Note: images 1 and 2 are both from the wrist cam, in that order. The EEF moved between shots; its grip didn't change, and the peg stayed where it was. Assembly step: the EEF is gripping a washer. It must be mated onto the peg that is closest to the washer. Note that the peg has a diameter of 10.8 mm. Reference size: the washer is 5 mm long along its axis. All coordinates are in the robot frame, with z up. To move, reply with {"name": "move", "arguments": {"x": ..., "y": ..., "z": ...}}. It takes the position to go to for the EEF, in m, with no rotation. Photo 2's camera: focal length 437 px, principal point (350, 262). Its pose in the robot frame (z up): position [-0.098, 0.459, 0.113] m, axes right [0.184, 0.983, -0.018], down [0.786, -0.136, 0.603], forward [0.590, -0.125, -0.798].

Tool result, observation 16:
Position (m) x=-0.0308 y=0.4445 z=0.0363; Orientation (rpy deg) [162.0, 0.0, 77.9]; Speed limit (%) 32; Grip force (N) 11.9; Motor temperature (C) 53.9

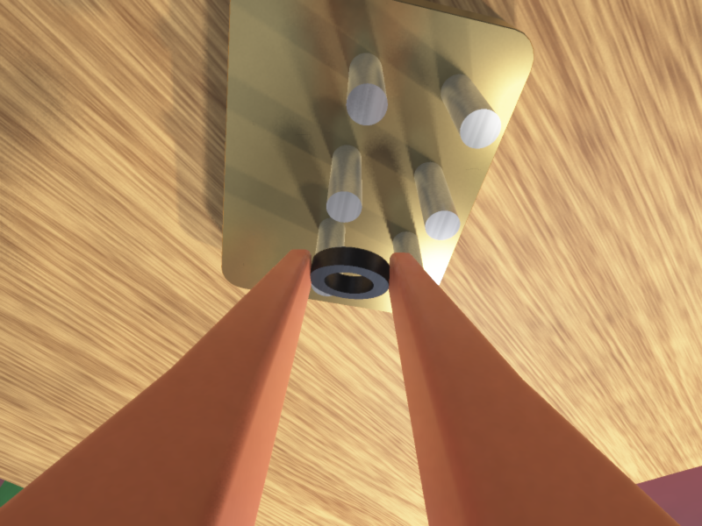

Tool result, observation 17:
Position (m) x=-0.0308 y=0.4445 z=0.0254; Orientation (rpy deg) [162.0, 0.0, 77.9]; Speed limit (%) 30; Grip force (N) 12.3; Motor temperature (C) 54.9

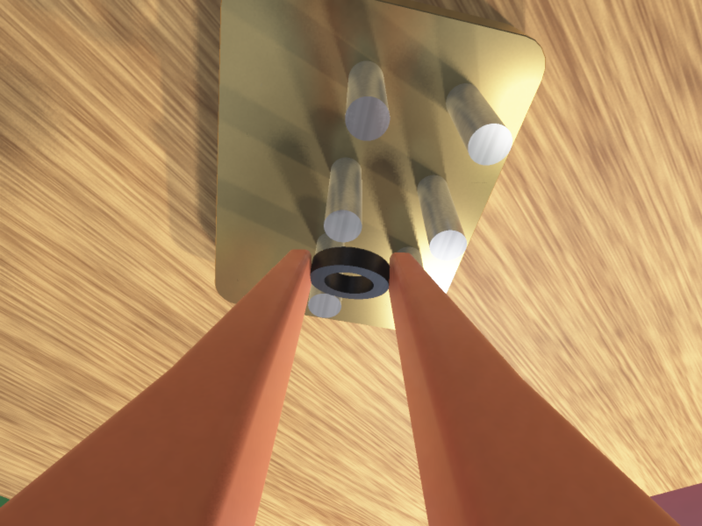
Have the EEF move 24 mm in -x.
{"name": "move", "arguments": {"x": -0.0548, "y": 0.4445, "z": 0.0254}}
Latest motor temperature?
54.9 C
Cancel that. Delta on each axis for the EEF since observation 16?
x=0.0000 y=0.0000 z=-0.0109
